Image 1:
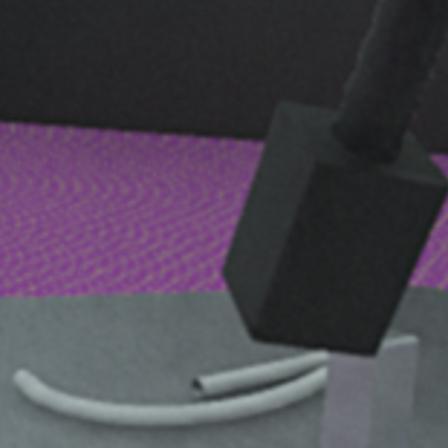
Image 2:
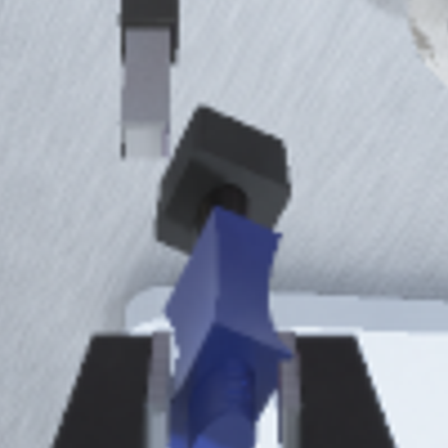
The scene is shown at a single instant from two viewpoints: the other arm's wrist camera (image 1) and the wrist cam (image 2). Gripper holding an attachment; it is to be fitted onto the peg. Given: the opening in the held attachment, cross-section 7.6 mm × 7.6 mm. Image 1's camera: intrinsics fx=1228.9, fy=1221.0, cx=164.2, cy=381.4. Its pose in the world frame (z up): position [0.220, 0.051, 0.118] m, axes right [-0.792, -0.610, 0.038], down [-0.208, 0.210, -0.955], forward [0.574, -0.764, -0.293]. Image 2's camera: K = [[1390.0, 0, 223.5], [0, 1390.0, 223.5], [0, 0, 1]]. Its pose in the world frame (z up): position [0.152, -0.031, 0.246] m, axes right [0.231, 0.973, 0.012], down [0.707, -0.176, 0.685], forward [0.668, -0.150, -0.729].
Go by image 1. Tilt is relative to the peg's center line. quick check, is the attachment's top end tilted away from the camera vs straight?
no
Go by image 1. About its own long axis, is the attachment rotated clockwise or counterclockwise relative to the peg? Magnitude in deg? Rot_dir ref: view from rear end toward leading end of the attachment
clockwise, 25°
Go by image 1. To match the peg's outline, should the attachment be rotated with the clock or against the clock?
against
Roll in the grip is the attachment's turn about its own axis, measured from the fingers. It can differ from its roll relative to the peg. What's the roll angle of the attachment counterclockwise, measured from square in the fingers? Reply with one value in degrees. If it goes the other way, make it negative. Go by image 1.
-25
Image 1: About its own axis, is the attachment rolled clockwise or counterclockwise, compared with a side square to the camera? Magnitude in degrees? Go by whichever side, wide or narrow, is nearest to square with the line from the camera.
counterclockwise, 27°
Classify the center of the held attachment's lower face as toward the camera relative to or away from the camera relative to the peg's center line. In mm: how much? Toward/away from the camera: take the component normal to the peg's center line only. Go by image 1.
toward, 8.1 mm
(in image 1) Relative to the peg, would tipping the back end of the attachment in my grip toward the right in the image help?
No
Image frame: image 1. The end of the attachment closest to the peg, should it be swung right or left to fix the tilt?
It should be swung right.
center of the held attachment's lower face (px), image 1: [296, 314]
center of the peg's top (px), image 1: [374, 332]
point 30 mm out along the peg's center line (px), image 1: [399, 66]
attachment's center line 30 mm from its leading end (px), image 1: [398, 56]
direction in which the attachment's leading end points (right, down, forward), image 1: [-0.27, 0.80, 0.53]
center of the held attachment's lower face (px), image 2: [222, 164]
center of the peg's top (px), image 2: [144, 144]
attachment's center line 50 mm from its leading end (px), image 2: [221, 306]
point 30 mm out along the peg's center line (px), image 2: [137, 284]
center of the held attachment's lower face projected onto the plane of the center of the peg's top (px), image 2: [222, 149]
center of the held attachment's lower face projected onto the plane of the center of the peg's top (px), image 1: [294, 344]
